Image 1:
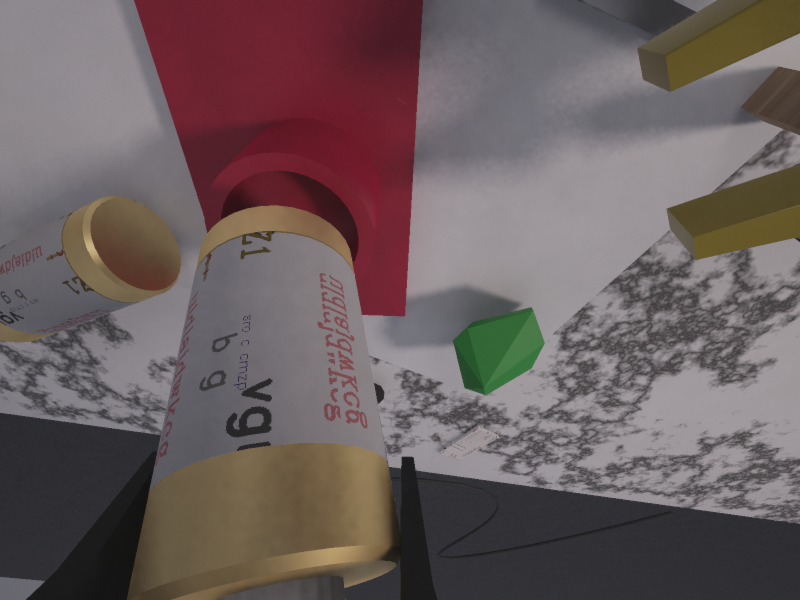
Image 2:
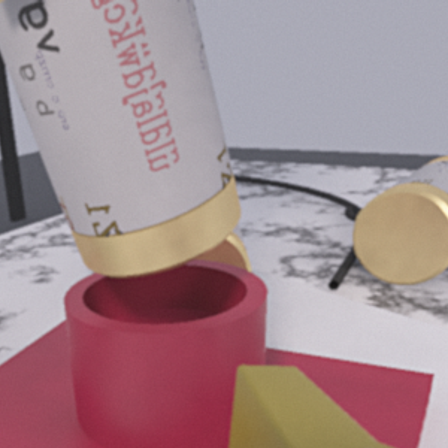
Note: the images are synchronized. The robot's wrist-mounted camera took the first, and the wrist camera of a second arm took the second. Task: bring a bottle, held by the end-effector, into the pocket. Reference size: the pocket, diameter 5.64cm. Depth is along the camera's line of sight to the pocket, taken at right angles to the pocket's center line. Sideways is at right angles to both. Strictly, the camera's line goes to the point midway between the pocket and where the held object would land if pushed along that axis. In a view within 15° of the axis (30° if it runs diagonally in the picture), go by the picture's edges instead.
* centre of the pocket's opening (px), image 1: [290, 237]
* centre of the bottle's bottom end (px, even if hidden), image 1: [279, 263]
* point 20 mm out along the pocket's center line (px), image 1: [278, 264]
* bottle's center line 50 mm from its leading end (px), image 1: [279, 379]
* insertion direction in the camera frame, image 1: [0.03, -0.64, 0.77]
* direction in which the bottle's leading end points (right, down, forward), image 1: [-0.19, -0.74, 0.64]
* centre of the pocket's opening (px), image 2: [163, 291]
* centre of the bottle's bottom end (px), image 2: [160, 237]
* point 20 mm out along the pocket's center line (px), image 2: [161, 234]
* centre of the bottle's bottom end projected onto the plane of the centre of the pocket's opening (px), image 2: [163, 291]
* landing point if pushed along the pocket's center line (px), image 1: [291, 237]
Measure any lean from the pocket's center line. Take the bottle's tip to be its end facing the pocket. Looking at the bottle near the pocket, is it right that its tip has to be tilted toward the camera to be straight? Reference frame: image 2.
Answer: Yes
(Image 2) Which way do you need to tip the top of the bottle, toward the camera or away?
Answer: away
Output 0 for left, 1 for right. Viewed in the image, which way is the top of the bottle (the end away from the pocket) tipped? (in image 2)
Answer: 0
